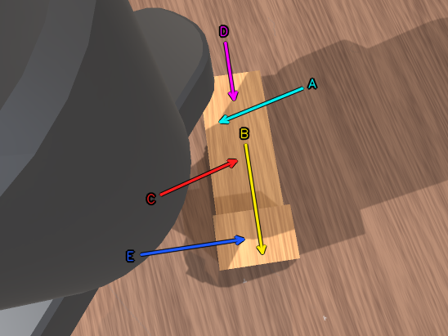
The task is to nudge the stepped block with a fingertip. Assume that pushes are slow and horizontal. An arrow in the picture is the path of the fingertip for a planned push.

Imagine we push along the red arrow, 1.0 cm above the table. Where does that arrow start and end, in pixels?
From (161, 194) to (235, 160)

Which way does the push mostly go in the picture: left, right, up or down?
right

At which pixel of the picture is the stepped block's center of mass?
(245, 180)

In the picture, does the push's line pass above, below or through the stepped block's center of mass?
Above it

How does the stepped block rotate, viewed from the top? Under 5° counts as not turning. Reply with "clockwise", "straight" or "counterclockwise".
clockwise
